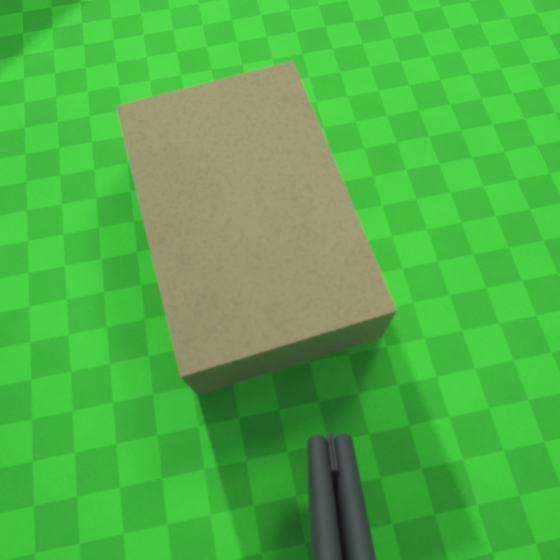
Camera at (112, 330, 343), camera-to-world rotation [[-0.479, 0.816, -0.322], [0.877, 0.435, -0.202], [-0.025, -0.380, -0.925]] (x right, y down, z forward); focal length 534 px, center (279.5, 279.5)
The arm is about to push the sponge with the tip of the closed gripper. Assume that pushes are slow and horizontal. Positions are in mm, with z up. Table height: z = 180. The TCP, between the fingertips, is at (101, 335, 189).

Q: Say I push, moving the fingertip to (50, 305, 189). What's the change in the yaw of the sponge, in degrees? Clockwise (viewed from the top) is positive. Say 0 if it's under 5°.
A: -15
